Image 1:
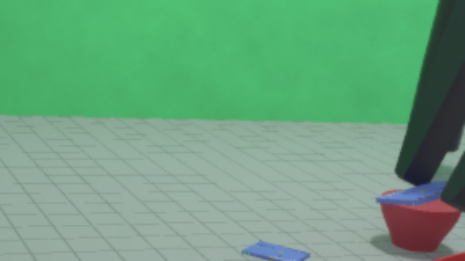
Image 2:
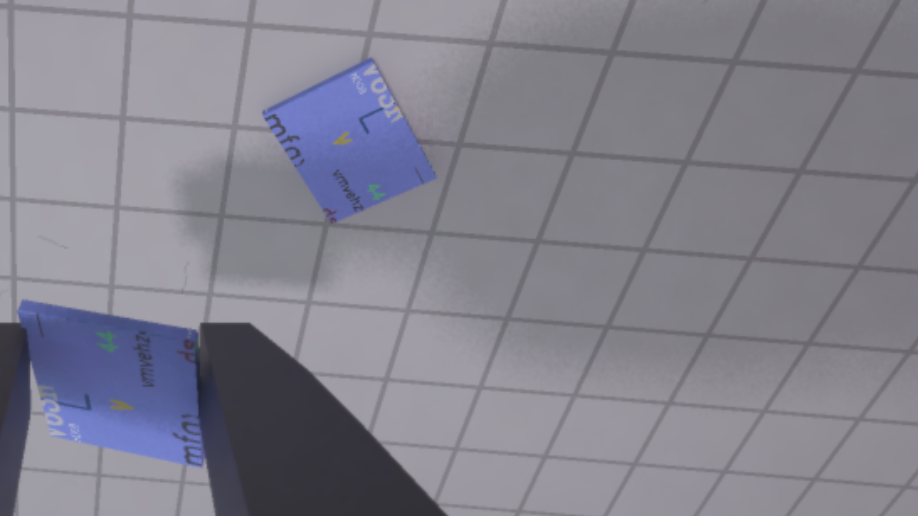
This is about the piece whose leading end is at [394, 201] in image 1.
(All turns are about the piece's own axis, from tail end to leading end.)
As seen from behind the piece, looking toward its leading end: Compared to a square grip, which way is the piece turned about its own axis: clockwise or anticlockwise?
Clockwise
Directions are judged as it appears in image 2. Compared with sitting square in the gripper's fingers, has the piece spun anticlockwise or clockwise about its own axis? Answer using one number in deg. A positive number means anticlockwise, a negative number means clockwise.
-16
